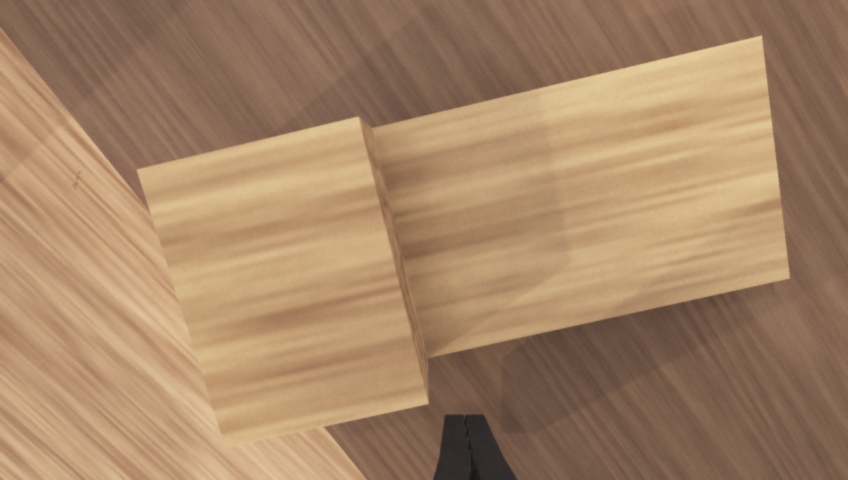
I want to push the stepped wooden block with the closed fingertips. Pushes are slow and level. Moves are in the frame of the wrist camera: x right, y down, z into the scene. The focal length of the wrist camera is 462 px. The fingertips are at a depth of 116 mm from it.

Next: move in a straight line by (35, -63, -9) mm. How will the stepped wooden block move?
It slides, and turns counterclockwise by about 30° (seen from above).

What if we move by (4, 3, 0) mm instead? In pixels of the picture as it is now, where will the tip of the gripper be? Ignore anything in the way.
(480, 468)

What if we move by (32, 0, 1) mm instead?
(589, 452)
